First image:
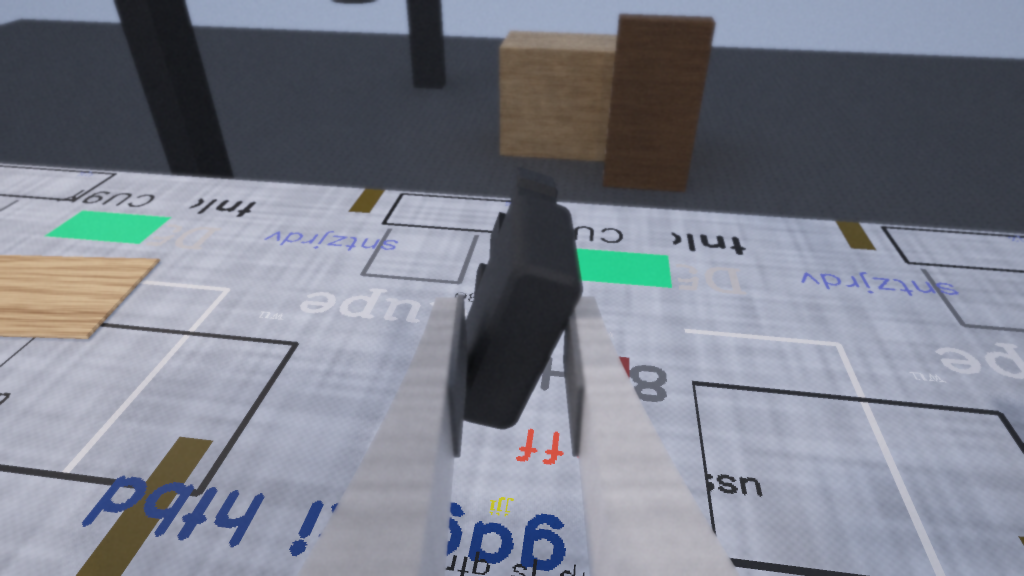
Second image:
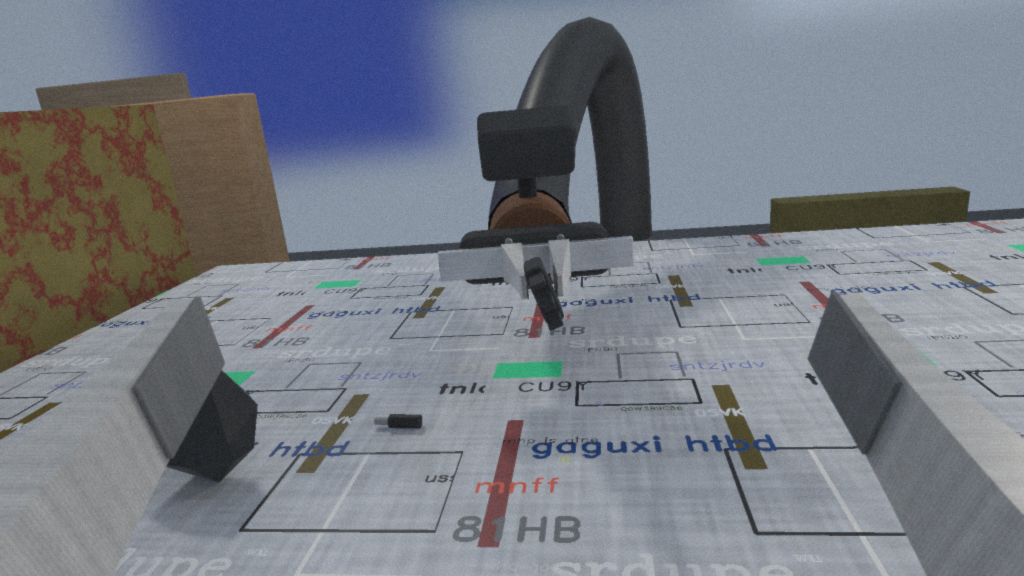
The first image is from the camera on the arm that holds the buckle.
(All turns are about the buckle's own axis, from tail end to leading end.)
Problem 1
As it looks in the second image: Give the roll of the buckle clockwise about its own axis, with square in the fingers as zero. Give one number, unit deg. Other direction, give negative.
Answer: -19
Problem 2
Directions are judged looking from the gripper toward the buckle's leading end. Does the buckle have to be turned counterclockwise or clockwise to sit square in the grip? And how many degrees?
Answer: 19° counterclockwise
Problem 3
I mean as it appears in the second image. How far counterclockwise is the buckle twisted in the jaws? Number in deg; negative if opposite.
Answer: 19
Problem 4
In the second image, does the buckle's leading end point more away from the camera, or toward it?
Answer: toward
